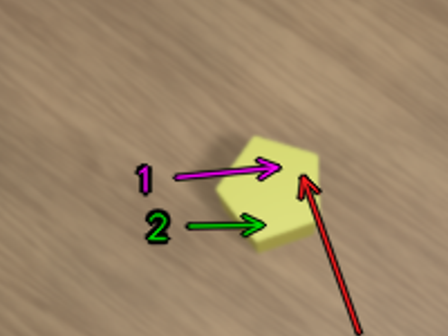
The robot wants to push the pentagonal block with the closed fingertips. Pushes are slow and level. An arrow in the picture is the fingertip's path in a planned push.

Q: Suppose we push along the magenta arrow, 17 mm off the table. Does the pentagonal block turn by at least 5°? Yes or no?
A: Yes
